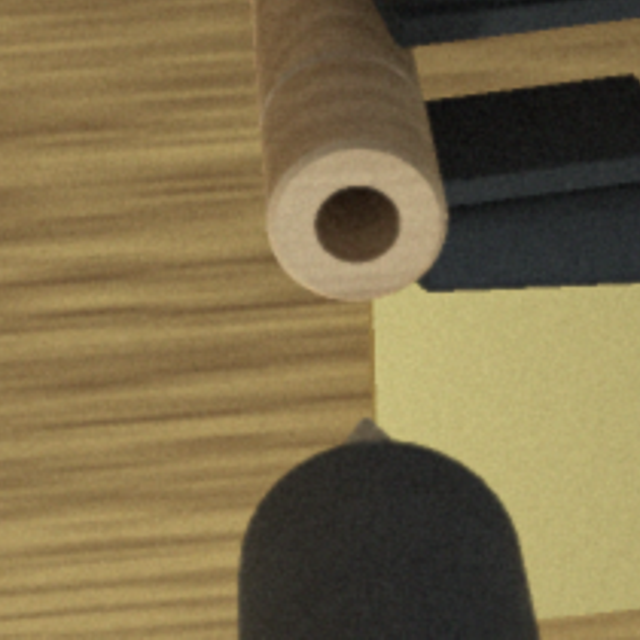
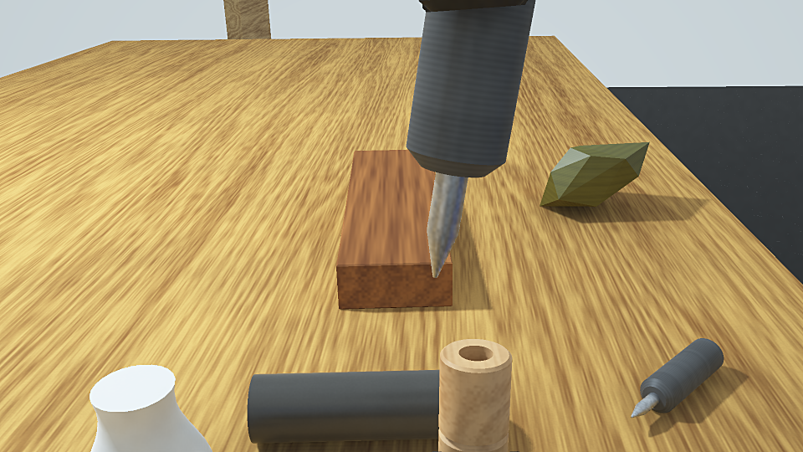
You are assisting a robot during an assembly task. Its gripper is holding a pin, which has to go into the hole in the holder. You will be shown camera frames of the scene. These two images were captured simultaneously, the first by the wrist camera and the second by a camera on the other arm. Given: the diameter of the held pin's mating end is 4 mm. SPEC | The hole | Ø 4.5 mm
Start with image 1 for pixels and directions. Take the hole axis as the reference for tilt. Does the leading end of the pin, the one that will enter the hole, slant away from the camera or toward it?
away
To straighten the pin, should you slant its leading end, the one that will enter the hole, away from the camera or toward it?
toward
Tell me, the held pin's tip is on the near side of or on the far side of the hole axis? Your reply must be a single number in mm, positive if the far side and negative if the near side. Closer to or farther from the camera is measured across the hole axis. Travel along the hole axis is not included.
+5.4
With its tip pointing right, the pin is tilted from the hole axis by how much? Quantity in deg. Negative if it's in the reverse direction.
+1
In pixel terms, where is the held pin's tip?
(365, 422)
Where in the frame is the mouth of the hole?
(357, 224)
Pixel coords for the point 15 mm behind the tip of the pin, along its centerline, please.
(379, 562)
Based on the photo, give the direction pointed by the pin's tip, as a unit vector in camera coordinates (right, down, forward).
[0.03, -0.18, 0.98]
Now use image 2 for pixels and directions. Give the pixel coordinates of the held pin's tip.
(435, 276)
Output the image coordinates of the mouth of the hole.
(475, 353)
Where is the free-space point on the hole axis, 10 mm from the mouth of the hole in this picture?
(478, 281)
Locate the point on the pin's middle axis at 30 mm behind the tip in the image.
(475, 35)
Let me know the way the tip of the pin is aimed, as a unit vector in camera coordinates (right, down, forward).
[-0.14, 0.95, 0.27]
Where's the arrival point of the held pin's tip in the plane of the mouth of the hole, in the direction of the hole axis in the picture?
(434, 351)
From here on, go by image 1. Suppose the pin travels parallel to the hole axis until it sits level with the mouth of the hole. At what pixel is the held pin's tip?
(352, 317)
